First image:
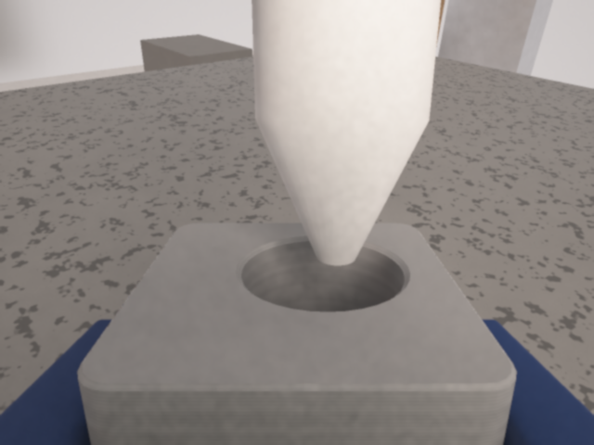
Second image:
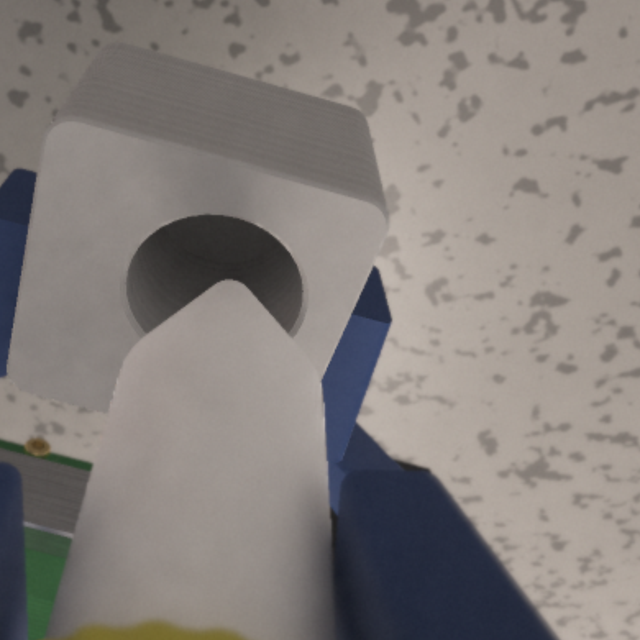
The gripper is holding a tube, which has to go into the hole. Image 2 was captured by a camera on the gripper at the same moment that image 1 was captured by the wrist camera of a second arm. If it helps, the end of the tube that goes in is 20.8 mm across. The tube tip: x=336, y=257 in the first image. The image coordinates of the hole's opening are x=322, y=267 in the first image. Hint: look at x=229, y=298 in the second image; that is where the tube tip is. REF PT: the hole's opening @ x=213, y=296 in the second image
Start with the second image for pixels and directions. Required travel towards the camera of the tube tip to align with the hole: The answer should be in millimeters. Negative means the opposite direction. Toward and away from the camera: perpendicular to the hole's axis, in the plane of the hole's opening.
-0.7
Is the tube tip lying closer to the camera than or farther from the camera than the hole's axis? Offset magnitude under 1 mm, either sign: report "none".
none
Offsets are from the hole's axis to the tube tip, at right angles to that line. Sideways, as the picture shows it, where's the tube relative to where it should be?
Too far right
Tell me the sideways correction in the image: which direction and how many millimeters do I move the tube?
Left, 2.0 mm
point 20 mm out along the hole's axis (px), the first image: x=325, y=114
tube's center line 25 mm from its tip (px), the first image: x=342, y=61
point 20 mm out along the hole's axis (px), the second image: x=197, y=404
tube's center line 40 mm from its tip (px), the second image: x=199, y=577
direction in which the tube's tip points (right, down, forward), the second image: [0.11, -0.54, 0.83]
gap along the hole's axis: 1.0 mm
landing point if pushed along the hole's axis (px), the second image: x=230, y=293
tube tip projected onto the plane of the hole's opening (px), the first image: x=336, y=263
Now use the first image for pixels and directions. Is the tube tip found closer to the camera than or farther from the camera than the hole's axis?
farther
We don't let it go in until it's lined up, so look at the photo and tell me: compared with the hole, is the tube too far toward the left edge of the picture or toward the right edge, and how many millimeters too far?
Toward the right edge, 1.8 mm
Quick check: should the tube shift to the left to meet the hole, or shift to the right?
It should shift to the left.
